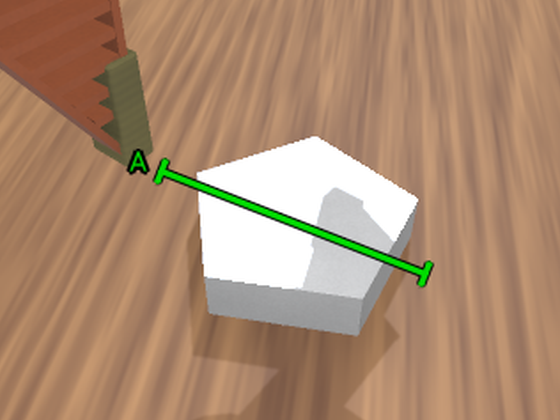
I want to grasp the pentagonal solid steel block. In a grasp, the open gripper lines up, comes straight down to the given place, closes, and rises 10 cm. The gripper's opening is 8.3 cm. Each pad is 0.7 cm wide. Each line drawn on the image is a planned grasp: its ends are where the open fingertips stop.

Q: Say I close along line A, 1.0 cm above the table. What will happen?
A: It's held firmly, and lifts cleanly.
